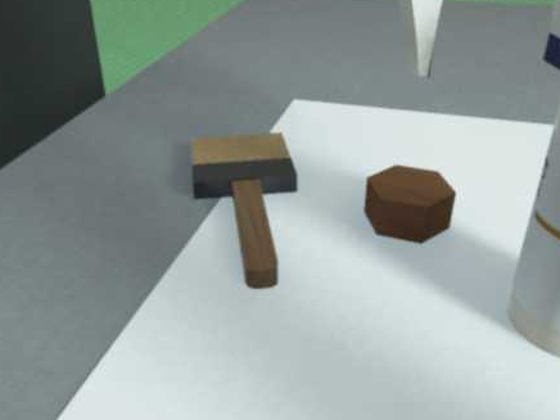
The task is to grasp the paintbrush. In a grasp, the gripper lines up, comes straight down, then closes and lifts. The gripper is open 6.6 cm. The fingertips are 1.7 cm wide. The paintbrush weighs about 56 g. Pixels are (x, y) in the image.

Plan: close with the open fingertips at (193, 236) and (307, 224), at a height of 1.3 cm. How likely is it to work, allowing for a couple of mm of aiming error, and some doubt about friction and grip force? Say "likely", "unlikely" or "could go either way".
could go either way
